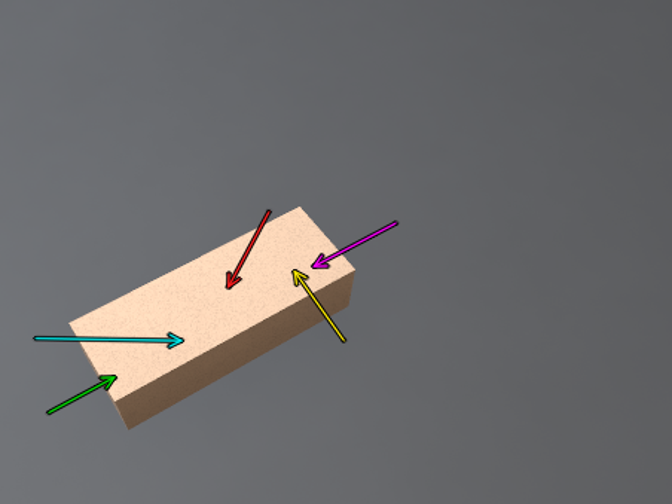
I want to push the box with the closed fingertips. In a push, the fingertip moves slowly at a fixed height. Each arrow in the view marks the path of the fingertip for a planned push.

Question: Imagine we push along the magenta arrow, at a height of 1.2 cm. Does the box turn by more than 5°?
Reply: No.
